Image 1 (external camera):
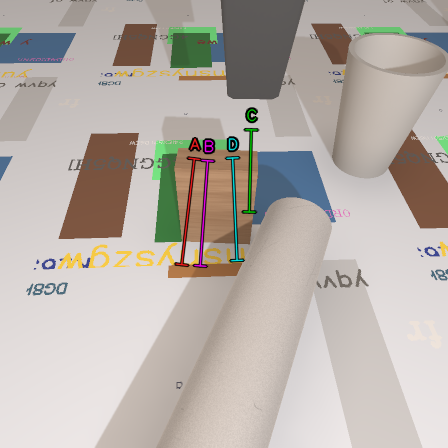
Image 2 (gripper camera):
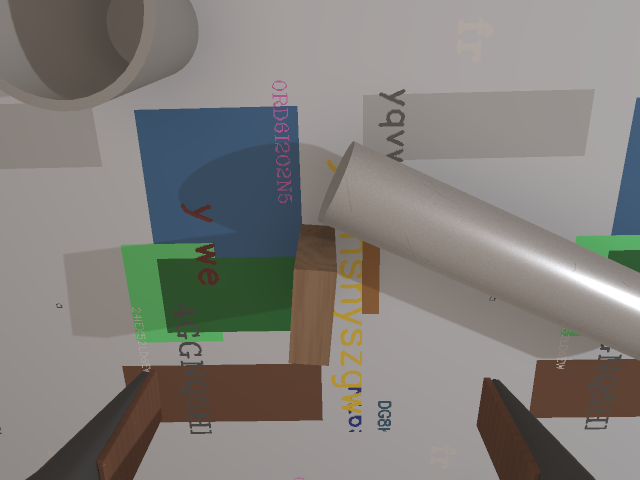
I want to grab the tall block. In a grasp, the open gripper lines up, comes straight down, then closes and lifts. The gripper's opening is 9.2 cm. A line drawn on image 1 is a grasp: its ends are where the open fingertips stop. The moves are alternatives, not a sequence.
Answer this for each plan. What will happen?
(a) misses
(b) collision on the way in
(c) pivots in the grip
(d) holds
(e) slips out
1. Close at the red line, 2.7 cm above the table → d
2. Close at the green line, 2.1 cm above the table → b
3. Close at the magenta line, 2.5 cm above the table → d
